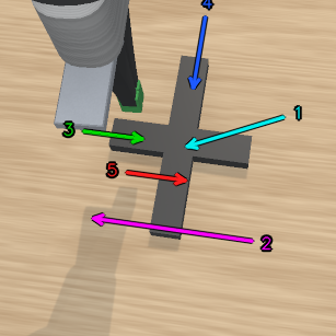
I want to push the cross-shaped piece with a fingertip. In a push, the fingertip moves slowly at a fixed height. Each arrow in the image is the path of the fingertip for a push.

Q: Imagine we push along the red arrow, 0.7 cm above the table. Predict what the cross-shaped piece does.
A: It slides, and turns counterclockwise by about 20° (seen from above).
